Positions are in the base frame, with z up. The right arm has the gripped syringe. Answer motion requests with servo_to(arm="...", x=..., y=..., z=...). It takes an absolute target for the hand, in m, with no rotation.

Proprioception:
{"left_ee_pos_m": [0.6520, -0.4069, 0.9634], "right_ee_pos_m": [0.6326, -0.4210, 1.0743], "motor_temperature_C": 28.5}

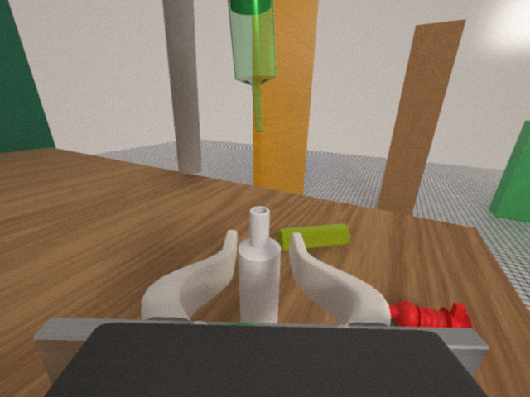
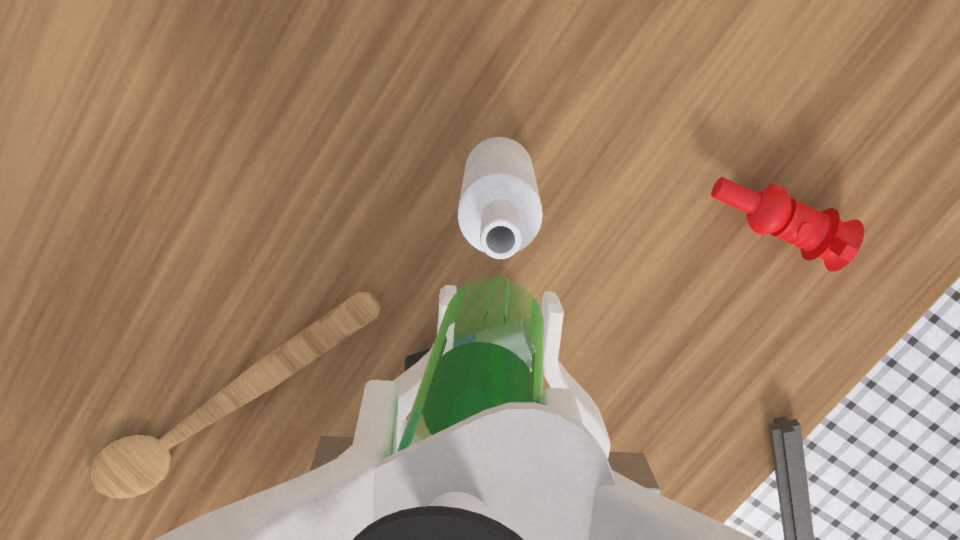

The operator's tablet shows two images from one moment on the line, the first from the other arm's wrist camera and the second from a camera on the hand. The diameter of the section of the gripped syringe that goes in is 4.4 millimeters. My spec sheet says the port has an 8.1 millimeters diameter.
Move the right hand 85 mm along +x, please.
servo_to(arm="right", x=0.7176, y=-0.4210, z=1.0743)
